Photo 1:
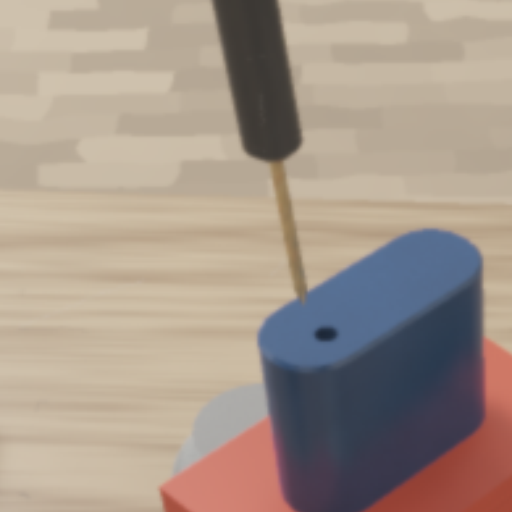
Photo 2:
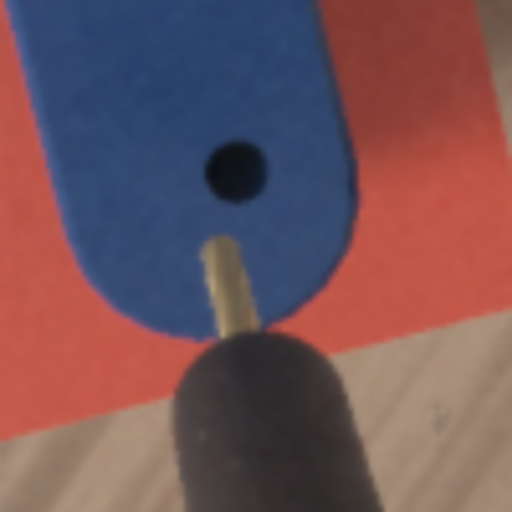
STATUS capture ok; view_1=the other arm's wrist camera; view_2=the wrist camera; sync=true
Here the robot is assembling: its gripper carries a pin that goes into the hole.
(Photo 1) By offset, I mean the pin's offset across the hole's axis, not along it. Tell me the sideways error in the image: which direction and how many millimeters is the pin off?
Left, 3 mm
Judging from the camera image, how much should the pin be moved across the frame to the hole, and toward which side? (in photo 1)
3 mm toward the right
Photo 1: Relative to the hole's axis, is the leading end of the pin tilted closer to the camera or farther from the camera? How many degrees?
1° farther
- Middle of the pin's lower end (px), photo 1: [303, 304]
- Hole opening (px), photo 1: [326, 334]
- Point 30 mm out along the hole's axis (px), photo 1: [308, 178]
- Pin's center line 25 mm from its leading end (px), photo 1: [278, 175]
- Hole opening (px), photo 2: [237, 172]
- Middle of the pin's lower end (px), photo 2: [217, 238]
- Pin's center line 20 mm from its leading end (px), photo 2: [243, 346]
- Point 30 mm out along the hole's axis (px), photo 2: [280, 295]
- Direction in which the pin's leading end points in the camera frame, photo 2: [-0.09, -0.21, 0.97]
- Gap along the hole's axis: 6 mm
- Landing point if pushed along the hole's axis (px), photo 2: [210, 214]
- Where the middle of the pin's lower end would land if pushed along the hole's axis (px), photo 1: [307, 334]
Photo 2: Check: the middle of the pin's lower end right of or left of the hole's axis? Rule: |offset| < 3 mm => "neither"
neither
